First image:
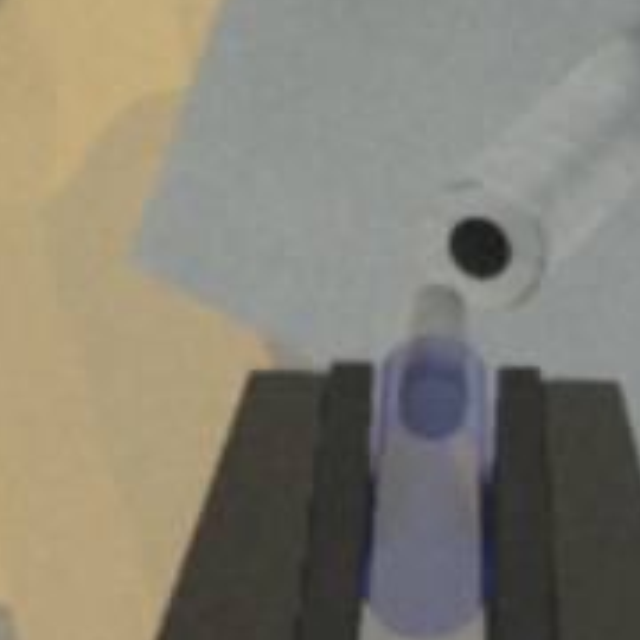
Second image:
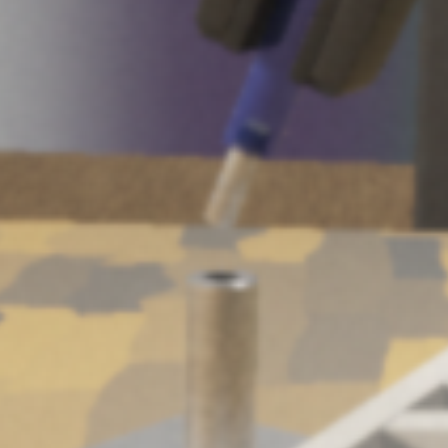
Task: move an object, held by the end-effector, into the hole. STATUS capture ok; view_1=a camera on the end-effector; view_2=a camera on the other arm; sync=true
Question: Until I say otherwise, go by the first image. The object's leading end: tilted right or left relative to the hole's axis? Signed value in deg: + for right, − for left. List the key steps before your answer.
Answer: Leading end at [436, 312]
30 mm back along its center line: [426, 565]
If it were straight, that would be at [206, 539]
The difference has a component of 204.0 px right
At about 19.07 px/mm, that's 204.0 / 19.07 = 10.7 mm
Its rear end leans asin(10.7 / 30) = 21° that way, so its leading end points left
Answer: -21
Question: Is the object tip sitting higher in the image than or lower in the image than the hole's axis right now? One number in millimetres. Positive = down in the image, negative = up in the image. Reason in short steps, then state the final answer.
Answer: Leading end at [436, 312], hole at [479, 248]
Gap along the axis ≈ 7.1 mm
Pushed straight in, it lands at [480, 268]
Its miss has a component of 20.7 px down in the image
Scale that way ≈ 15.45 px/mm
Offset = 20.7 / 15.45 = 1.3 mm
Answer: 1.3
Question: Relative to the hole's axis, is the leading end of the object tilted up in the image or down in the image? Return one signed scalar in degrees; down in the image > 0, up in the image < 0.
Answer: -2
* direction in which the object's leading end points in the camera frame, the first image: [-0.10, -0.26, 0.96]
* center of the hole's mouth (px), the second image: [221, 276]
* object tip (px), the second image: [218, 221]
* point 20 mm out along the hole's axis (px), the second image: [223, 114]
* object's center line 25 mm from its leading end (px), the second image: [294, 33]
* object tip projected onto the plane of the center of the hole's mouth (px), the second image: [218, 278]
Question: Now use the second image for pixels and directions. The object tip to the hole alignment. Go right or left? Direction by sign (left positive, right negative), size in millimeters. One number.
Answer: -0.4
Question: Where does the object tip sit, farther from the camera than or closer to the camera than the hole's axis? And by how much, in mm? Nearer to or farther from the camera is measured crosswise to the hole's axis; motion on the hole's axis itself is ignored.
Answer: closer, 1.3 mm
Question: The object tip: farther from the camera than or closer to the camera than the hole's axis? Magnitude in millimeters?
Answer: closer, 1.3 mm
